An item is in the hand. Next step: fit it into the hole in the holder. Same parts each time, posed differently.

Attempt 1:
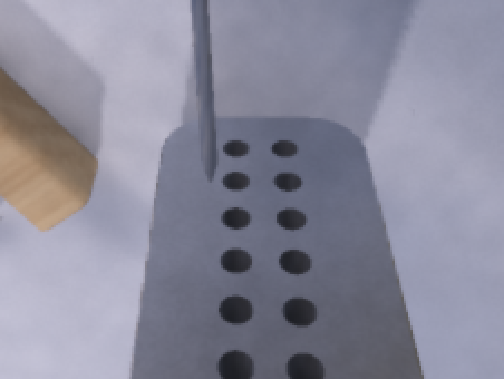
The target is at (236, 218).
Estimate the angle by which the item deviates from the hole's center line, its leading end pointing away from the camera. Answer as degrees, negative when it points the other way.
0
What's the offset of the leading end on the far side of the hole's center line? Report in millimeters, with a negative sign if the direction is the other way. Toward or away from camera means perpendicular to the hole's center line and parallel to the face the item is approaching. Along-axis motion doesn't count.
0.2
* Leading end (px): (210, 182)
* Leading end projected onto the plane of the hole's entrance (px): (212, 217)

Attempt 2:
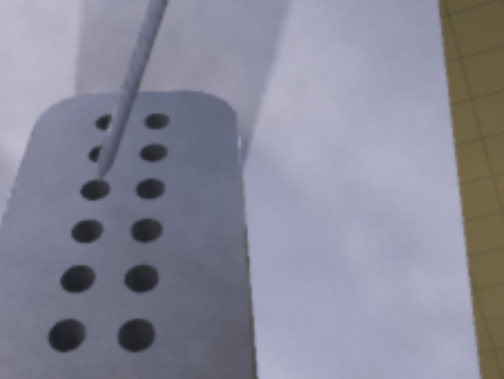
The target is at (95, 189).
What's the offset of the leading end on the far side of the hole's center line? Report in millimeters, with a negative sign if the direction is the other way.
-1.1
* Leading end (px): (98, 181)
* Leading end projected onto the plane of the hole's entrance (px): (100, 193)

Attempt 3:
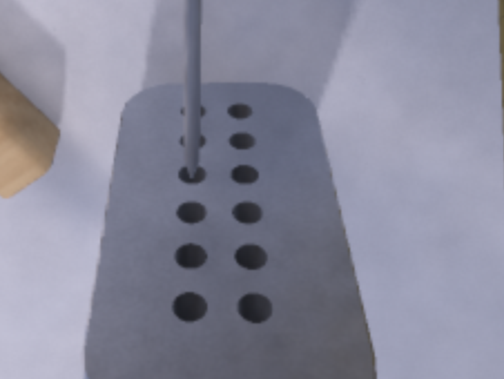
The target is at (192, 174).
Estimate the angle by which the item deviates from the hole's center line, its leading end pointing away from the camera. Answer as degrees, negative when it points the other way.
1
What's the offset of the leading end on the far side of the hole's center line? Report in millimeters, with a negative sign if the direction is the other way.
-5.7
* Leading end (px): (191, 178)
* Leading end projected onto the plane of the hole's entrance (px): (192, 196)
